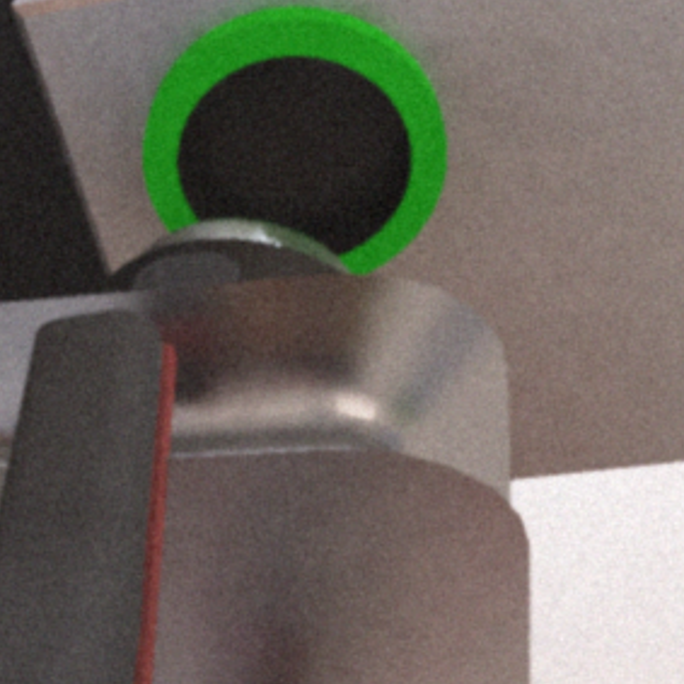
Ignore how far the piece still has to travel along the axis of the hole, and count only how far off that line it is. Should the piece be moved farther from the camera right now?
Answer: No
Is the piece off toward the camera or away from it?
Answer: away
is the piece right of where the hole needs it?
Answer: no
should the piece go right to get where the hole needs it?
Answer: yes
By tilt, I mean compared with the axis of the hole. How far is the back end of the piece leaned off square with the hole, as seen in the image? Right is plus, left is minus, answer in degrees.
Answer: -3°
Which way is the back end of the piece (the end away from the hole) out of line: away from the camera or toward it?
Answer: Away from the camera
